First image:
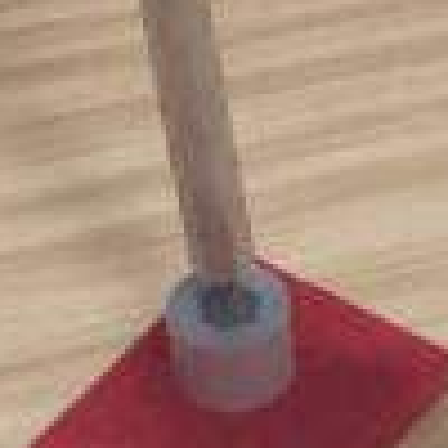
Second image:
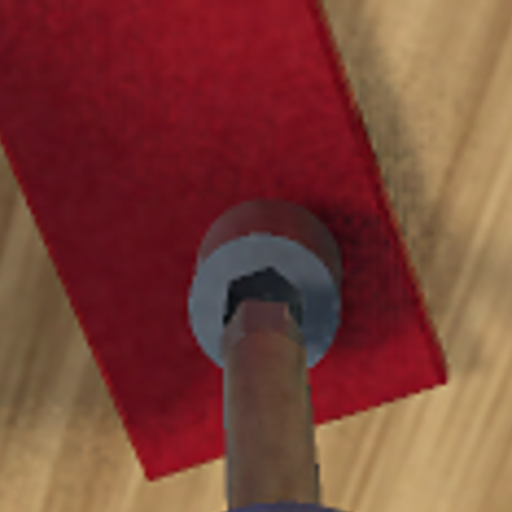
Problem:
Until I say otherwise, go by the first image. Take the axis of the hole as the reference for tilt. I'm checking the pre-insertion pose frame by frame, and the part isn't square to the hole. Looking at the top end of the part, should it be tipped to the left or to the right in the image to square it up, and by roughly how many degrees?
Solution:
To the right, about 4°

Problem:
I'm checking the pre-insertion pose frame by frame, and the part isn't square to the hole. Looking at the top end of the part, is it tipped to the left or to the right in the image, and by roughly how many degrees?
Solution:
To the left, about 4°

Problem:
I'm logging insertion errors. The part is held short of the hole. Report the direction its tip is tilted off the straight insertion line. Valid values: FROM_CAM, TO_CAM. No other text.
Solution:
TO_CAM

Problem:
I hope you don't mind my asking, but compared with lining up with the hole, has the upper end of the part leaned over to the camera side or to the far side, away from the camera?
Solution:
Far side

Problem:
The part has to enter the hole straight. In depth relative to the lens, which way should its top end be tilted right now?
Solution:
Toward the lens

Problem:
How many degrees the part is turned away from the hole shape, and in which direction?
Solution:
22° clockwise
